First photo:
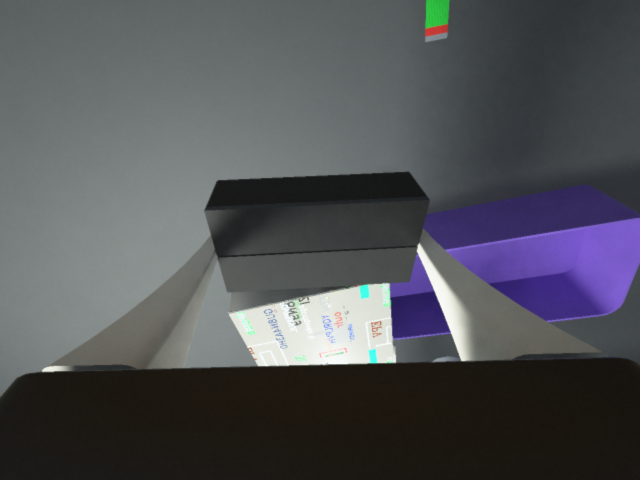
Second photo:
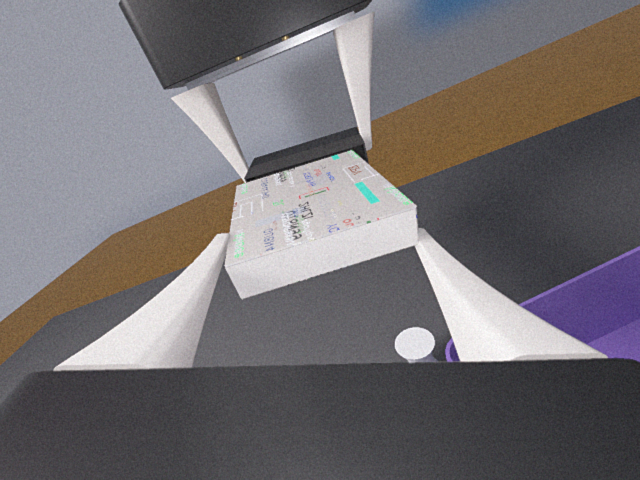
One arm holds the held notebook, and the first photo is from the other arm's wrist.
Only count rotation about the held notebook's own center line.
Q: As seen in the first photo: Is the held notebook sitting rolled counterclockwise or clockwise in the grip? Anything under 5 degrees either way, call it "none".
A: Clockwise
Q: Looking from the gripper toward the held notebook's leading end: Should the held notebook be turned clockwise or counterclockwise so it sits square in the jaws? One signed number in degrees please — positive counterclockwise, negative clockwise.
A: -13
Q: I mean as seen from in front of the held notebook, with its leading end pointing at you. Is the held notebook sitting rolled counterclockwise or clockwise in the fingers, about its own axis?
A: Clockwise
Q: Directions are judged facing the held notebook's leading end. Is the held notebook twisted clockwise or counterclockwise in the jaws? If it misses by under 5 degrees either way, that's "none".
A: Clockwise
